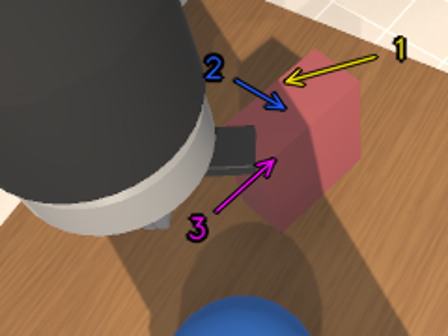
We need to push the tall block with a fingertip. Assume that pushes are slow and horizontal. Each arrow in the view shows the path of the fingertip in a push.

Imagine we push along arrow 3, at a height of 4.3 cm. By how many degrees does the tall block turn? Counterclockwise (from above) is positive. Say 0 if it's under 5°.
0
